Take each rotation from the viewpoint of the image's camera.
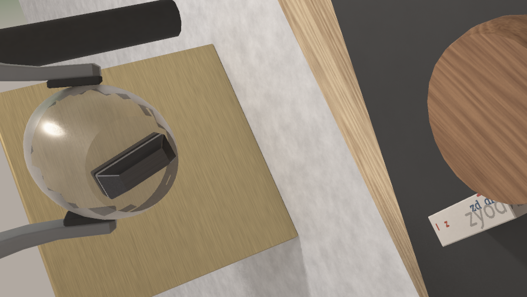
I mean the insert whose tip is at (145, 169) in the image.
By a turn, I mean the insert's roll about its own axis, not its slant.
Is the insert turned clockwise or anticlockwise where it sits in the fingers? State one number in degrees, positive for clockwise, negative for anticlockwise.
-24
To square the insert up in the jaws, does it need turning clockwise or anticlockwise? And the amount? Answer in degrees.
24° clockwise
